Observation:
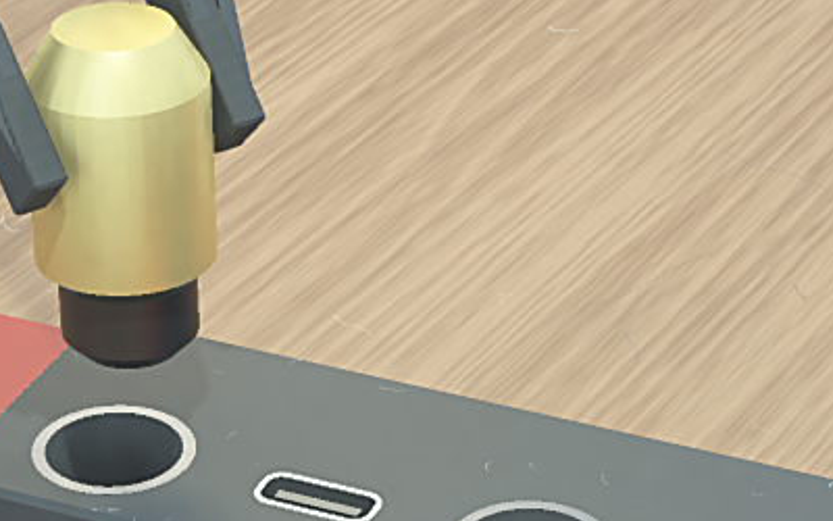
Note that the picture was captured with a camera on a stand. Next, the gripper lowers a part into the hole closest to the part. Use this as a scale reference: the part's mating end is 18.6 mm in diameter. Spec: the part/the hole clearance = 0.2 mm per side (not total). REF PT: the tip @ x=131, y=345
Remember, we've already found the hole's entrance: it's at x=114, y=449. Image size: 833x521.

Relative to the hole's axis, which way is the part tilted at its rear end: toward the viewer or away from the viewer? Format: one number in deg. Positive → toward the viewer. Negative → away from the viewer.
-2
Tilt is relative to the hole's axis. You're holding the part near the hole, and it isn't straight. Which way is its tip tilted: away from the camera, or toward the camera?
toward
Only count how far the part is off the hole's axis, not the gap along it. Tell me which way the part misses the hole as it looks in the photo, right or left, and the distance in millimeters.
Right, 3.2 millimeters
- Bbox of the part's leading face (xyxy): [83, 322, 180, 369]
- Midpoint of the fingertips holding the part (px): x=142, y=167
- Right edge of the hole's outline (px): x=183, y=445
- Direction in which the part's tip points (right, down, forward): [0.00, 0.85, 0.53]
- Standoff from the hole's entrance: 15.9 mm
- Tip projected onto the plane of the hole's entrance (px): x=137, y=445
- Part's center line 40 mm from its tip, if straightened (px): x=117, y=76
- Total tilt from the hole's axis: 2°
